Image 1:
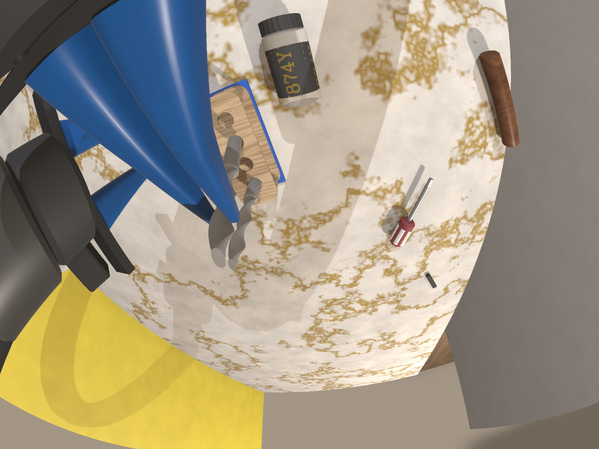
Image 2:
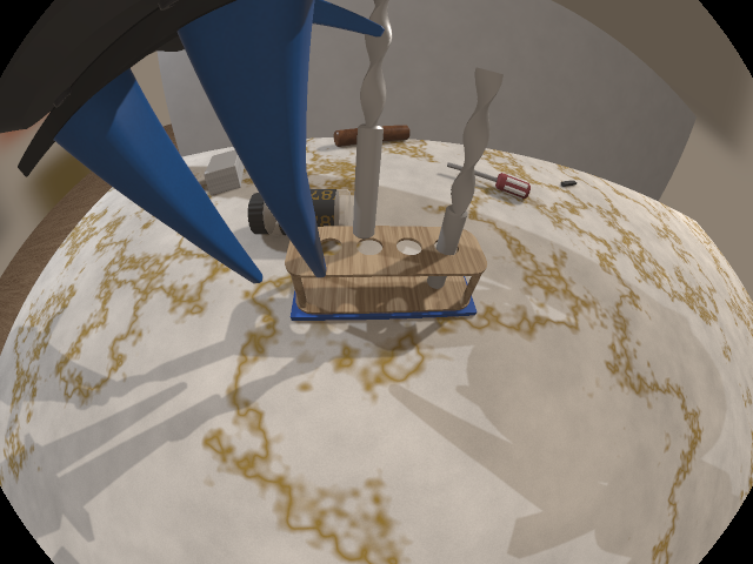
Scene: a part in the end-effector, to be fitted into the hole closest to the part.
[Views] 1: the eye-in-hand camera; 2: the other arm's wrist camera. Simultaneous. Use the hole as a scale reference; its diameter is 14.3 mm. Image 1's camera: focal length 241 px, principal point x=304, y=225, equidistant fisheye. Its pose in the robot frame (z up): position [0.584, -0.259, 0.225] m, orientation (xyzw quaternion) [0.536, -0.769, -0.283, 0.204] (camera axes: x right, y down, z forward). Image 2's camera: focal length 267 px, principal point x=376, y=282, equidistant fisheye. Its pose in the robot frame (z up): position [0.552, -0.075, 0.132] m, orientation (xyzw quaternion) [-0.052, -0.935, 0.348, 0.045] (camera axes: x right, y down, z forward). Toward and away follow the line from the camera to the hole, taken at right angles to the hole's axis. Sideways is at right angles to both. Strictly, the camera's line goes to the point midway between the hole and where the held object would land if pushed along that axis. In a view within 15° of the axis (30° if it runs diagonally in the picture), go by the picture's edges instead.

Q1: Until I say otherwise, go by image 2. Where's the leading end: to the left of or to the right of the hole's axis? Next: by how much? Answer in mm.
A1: 3.3 mm left

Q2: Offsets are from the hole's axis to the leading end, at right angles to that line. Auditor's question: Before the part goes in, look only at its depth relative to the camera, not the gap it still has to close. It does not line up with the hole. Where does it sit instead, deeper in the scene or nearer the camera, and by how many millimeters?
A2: Deeper in the scene, 2.4 mm

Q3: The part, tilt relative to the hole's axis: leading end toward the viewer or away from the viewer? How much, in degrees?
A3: 10.1° toward

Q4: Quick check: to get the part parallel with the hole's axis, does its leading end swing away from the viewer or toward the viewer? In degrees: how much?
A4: 10.1° away

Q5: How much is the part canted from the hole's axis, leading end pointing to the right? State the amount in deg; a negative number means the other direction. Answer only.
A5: -1.8
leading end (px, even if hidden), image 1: x=235, y=141
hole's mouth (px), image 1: x=235, y=143
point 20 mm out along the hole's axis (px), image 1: x=229, y=152
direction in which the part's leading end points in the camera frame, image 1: [-0.19, -0.63, 0.75]
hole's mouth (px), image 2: x=369, y=246
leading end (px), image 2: x=363, y=234
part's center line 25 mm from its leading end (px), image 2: x=366, y=190
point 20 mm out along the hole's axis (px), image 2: x=370, y=215
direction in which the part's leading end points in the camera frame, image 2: [-0.08, 0.78, 0.63]
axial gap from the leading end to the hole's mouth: 5.9 mm
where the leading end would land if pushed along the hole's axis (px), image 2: x=363, y=242
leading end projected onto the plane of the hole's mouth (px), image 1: x=236, y=138
